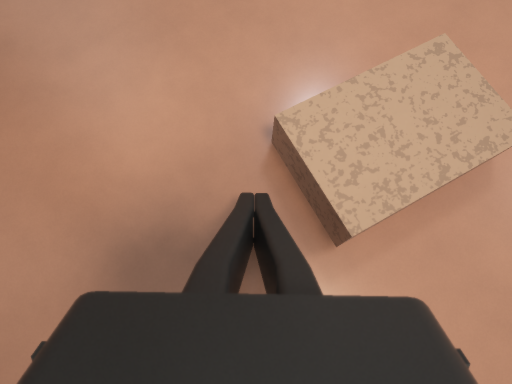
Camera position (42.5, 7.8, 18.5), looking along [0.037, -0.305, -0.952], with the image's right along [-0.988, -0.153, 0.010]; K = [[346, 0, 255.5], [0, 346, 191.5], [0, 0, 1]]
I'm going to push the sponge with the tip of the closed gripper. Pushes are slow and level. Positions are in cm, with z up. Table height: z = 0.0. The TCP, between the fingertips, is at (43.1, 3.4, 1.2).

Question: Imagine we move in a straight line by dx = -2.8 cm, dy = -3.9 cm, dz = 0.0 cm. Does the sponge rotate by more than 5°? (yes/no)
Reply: yes

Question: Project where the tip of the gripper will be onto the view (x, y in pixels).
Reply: (316, 152)

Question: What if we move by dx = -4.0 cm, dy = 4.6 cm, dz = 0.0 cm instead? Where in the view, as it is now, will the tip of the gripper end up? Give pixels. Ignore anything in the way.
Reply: (322, 320)

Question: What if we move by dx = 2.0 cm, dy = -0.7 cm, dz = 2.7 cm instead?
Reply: (213, 177)

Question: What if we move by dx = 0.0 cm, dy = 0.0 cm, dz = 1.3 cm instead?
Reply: (254, 206)

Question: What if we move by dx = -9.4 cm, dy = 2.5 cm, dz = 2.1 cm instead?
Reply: (461, 289)
